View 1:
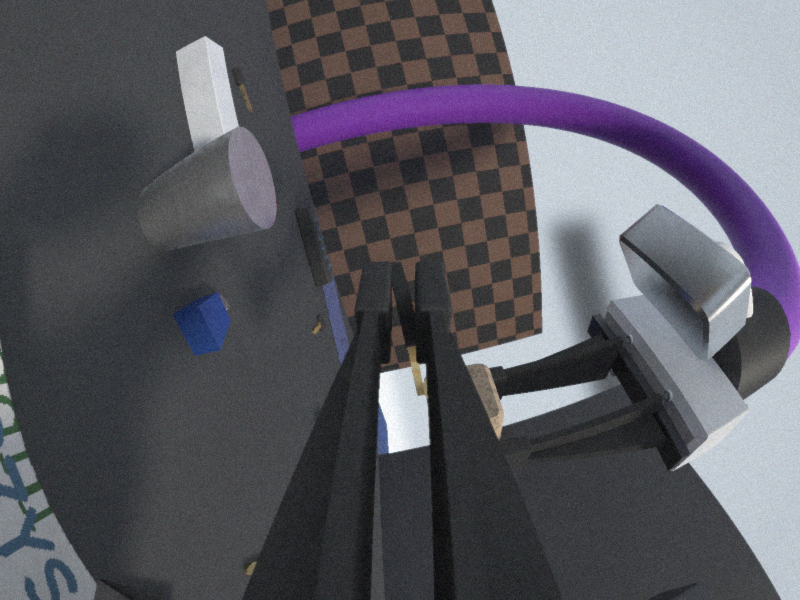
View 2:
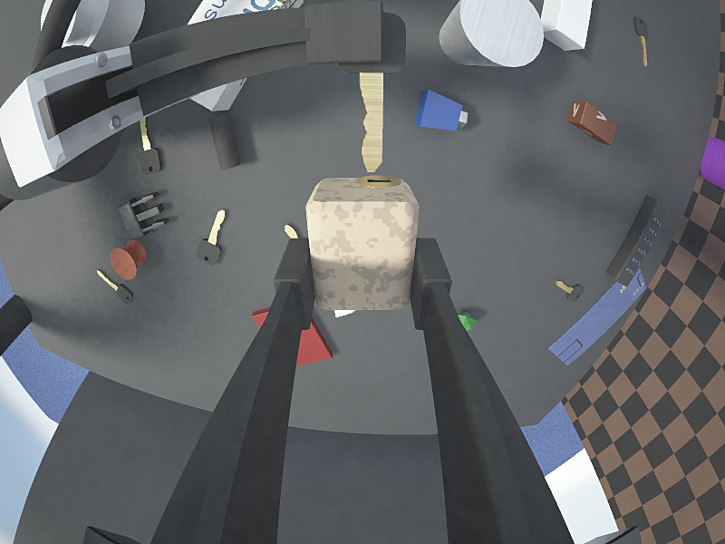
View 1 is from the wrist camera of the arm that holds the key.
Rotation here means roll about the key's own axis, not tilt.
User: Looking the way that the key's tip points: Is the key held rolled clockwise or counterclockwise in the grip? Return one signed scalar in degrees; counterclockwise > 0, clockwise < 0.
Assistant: 9
